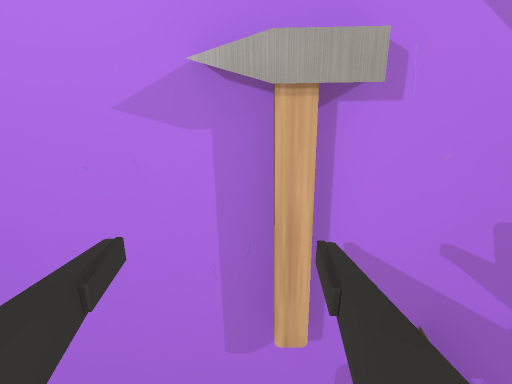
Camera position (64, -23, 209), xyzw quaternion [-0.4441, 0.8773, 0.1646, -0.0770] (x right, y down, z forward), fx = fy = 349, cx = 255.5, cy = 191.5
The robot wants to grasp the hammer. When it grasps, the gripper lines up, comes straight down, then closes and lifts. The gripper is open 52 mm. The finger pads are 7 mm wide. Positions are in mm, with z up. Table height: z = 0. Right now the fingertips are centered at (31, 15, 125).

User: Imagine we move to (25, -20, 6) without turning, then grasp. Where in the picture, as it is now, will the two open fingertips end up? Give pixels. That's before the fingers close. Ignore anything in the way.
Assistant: (250, 118) and (341, 119)

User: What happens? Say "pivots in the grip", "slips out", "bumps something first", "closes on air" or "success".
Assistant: success
